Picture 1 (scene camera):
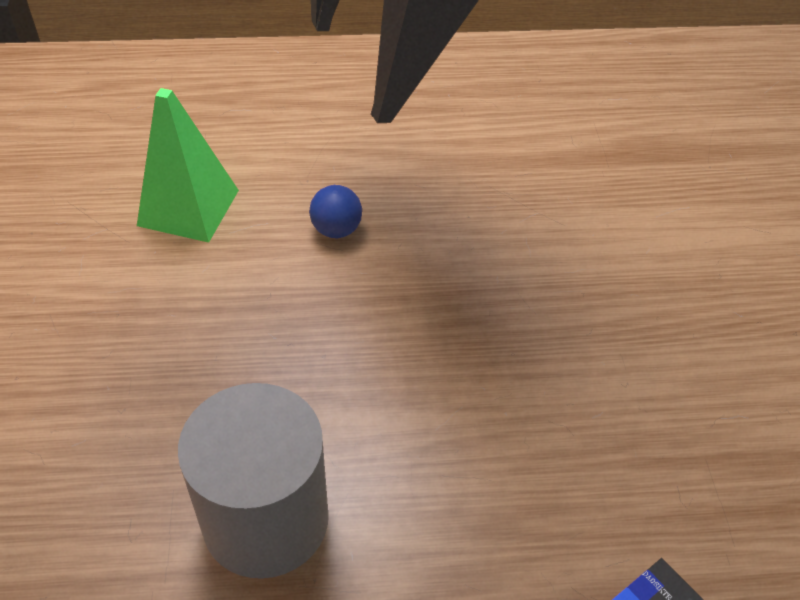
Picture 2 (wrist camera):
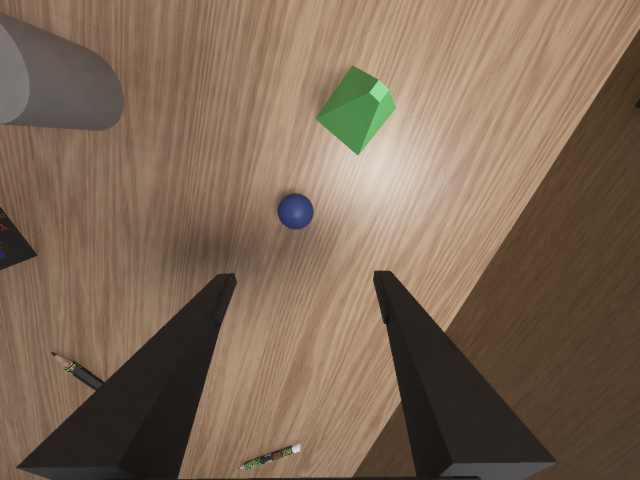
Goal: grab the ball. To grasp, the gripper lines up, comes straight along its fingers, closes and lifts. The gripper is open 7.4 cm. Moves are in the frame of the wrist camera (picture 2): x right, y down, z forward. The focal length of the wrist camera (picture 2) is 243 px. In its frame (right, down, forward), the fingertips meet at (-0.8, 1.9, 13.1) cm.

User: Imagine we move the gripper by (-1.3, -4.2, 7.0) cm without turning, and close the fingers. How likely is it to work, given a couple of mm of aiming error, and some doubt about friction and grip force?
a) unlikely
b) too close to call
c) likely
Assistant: b

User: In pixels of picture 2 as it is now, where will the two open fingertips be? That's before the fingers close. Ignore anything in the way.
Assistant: (248, 213) and (338, 211)

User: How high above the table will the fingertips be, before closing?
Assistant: 1.8 cm

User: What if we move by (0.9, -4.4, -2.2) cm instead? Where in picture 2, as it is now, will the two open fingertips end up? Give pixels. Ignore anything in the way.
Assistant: (239, 188) and (404, 184)

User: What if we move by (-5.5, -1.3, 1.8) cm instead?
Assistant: (156, 251) and (276, 249)
